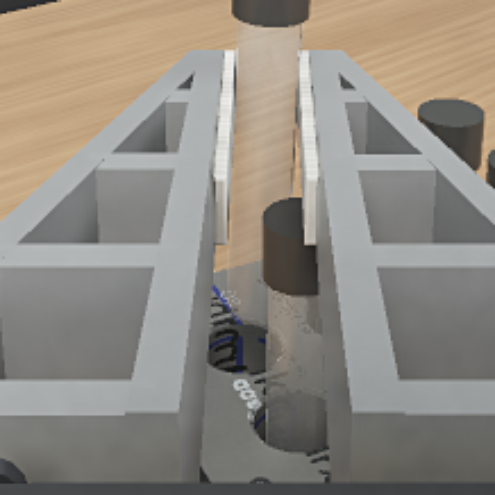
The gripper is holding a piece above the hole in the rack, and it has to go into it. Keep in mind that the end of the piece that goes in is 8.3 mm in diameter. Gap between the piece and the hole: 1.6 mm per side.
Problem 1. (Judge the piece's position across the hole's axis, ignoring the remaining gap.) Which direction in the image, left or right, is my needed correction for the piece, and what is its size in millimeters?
Left, 1.9 mm
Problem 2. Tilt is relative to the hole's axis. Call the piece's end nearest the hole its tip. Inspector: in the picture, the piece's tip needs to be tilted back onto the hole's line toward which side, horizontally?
Right
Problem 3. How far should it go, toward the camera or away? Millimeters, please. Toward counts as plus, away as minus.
-3.4 mm
